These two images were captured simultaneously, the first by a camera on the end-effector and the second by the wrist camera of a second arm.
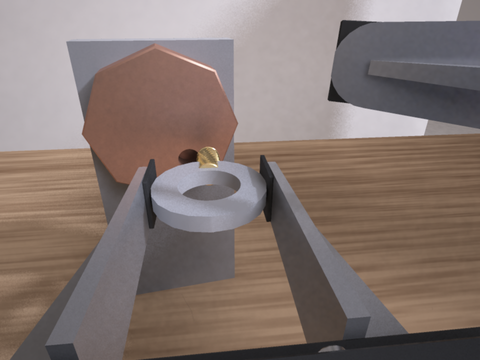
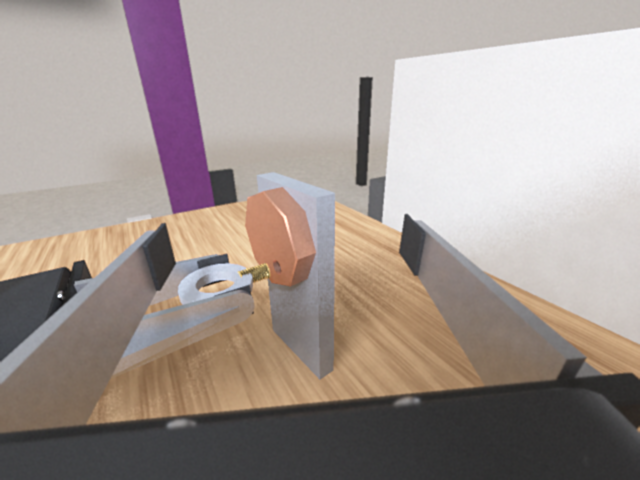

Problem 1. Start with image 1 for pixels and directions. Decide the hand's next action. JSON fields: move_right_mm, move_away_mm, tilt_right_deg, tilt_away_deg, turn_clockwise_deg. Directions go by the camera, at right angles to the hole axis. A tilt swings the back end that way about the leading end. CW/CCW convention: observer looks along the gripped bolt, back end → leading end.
{"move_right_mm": -8.4, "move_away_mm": 3.3, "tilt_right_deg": 7, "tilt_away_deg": 1, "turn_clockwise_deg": 0}

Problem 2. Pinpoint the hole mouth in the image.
(189, 159)

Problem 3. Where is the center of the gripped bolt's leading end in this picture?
(208, 156)

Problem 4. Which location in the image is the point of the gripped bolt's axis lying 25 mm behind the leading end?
(209, 184)

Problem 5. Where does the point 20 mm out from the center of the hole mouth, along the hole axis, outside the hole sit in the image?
(194, 178)

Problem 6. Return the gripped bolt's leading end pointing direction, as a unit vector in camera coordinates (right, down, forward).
[-0.11, -0.46, 0.88]

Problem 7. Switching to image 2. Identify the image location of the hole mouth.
(277, 267)

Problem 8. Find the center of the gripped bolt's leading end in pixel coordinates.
(267, 270)

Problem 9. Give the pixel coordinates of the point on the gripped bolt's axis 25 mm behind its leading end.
(226, 283)

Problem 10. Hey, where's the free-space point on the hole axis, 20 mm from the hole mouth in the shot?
(249, 277)

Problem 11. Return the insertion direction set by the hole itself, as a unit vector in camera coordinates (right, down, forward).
[0.78, -0.28, 0.56]

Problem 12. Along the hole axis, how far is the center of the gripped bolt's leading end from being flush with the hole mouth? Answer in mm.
11 mm

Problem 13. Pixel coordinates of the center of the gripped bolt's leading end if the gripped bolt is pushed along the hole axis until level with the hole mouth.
(282, 264)

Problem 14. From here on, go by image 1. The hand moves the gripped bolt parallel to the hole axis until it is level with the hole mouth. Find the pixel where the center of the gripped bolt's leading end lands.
(204, 147)
